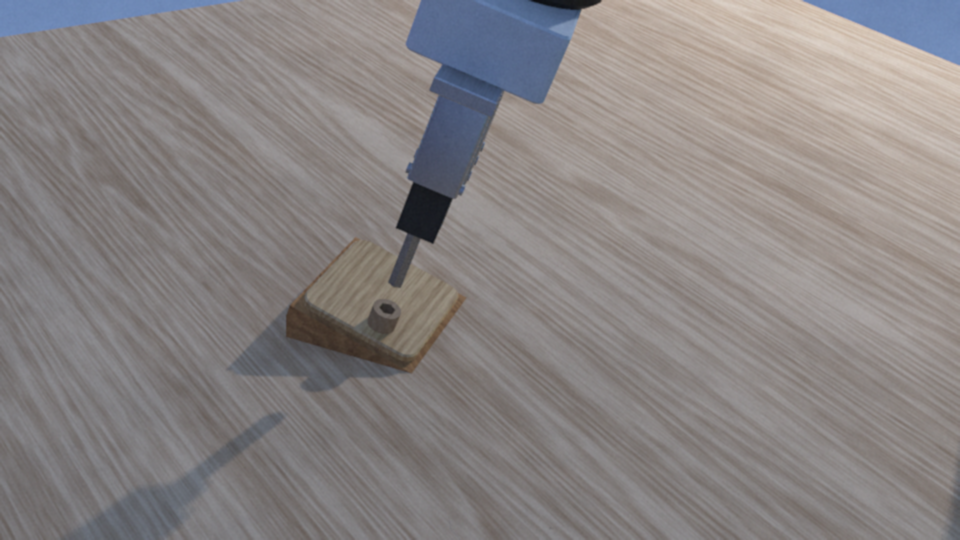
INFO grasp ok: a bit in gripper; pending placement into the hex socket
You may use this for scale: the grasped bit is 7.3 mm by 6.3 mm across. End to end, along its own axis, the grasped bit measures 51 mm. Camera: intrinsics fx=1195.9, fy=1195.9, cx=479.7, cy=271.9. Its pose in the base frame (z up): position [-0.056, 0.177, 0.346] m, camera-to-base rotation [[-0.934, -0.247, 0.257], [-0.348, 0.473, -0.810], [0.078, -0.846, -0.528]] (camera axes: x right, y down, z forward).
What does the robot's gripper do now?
Tilt the bit's back end 5.4° towards the camera, pivoting on its leading end. Turn it 9.0° clockwise, as seen from its back end. Shift the bit 1 mm right. Then slide it straight in.
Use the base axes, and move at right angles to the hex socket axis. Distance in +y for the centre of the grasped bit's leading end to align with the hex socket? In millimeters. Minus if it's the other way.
0
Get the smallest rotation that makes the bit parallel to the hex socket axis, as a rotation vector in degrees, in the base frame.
[-5, -1, -1]
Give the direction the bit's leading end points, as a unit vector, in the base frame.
[0.26, 0.09, -0.96]
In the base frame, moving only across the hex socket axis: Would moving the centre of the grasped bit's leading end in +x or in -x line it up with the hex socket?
-x
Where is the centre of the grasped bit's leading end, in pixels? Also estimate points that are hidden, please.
(395, 283)
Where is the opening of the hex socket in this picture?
(387, 308)
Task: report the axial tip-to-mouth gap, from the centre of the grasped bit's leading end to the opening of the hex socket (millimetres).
15
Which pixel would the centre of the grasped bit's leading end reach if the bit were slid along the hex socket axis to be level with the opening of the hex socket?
(385, 307)
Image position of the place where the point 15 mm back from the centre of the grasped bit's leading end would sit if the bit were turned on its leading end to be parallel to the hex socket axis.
(405, 258)
